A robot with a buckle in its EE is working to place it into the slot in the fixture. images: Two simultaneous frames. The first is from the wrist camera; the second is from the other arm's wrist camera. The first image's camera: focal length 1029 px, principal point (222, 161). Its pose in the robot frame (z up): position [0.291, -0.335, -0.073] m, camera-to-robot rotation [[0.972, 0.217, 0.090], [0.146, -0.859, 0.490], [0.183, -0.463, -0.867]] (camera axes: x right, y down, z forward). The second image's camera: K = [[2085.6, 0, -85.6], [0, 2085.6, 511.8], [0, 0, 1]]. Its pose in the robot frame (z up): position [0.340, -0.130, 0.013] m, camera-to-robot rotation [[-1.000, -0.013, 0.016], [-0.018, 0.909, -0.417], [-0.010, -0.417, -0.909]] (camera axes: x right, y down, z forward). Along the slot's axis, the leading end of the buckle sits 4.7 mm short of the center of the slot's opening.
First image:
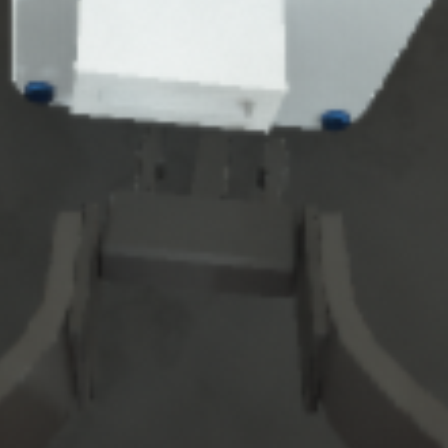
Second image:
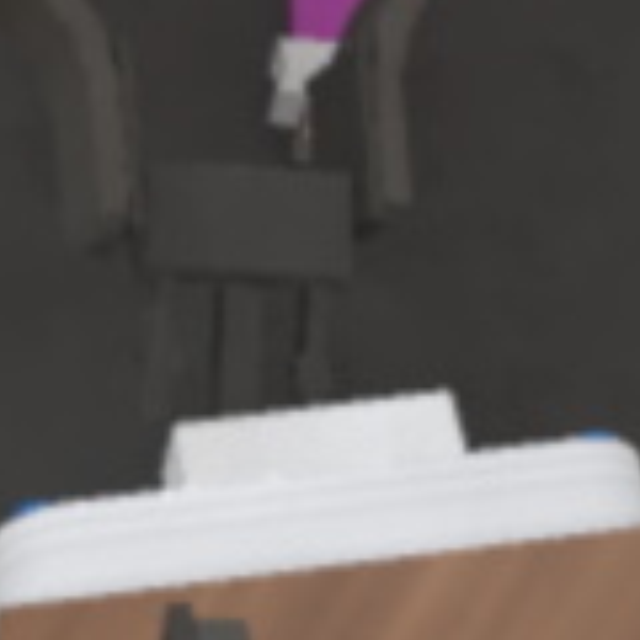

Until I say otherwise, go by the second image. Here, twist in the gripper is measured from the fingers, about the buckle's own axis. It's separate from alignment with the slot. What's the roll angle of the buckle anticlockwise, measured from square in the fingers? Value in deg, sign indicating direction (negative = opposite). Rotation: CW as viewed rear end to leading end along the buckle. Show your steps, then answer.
Across its leading end, its midline runs from (147, 417) to (317, 426)
Square in the fingers, that would run from (148, 417) to (316, 426)
So it's rolled about 1° clockwise
Answer: -1
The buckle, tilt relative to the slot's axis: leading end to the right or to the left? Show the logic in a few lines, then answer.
Leading end at (233, 421)
30 mm back along its center line: (241, 183)
If it were straight, that would be at (188, 219)
The difference has a component of 59.8 px to the right
At about 7.91 px/mm, that's 59.8 / 7.91 = 7.6 mm
Its rear end leans asin(7.6 / 30) = 15° that way, so its leading end points to the left
Answer: left
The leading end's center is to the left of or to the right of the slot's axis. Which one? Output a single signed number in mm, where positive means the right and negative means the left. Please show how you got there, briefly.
Leading end at (233, 421), slot at (303, 433)
Gap along the axis ≈ 4.7 mm
Pushed straight in, it lands at (240, 455)
Its miss has a component of 65.7 px to the left
Scale that way ≈ 8.23 px/mm
Offset = 65.7 / 8.23 = 8.0 mm
Answer: -8.0
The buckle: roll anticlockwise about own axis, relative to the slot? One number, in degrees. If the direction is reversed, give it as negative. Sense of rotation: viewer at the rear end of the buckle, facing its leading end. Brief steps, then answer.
Across its leading end, its midline runs from (147, 417) to (317, 426)
Matched to the slot, that would run from (145, 418) to (321, 425)
So it's rolled about 9° anticlockwise
Answer: +9
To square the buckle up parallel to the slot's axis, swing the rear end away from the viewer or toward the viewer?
away
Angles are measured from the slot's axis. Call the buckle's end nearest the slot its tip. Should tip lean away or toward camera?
toward
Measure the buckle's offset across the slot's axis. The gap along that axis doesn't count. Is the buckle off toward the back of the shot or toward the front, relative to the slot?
Toward the back
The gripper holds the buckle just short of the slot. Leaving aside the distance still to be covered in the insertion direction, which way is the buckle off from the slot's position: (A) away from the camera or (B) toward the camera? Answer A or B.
A
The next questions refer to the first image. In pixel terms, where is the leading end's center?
(216, 143)
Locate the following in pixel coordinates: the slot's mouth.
(176, 102)
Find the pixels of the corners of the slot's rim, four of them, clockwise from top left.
(98, 85), (257, 101), (250, 118), (96, 103)
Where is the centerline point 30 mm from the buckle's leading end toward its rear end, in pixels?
(196, 268)
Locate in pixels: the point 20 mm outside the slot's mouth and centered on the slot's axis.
(174, 213)
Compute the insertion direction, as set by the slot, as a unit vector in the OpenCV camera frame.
[0.00, -0.88, 0.47]
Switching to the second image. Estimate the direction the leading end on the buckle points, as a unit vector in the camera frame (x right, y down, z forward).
[-0.04, 1.00, -0.03]
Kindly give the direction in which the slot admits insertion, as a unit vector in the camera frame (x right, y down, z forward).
[0.13, 0.90, -0.41]
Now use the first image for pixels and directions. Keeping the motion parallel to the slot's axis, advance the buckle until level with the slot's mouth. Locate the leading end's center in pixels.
(216, 118)
